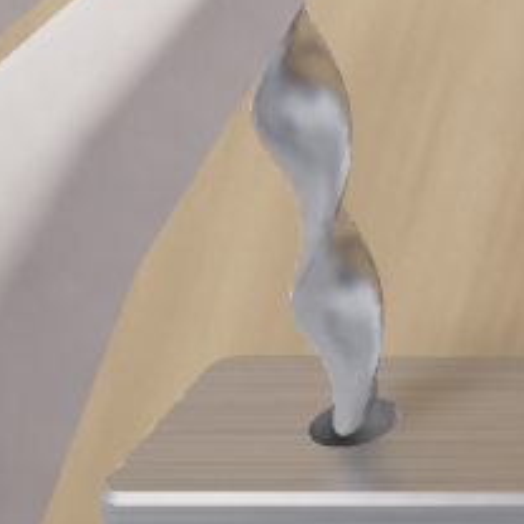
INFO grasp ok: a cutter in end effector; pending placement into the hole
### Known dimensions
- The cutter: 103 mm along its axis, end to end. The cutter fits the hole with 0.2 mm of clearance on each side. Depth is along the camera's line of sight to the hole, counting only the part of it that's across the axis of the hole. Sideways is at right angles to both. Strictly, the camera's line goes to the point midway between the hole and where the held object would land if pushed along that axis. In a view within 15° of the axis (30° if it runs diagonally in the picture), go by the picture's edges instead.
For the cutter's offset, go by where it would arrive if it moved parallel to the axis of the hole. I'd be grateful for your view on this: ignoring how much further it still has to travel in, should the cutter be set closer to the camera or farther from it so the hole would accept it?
farther

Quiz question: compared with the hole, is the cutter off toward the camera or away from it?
Toward it

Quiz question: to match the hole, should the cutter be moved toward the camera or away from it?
Away from it

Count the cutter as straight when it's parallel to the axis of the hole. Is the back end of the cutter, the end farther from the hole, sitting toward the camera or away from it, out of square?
Toward the camera

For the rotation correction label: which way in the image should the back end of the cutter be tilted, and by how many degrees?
Right, 5°

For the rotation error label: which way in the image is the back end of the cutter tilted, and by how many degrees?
Left, 5°

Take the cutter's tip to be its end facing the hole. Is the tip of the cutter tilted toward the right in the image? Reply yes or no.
yes
